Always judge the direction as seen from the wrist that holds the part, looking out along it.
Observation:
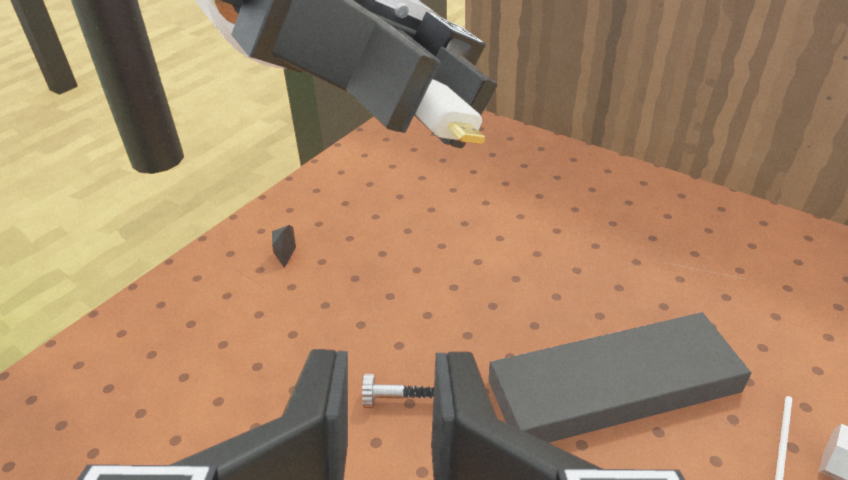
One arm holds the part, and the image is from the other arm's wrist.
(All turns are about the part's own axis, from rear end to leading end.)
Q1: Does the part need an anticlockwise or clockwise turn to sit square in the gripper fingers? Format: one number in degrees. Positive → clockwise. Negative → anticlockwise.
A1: -7
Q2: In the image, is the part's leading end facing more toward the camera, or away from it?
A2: toward
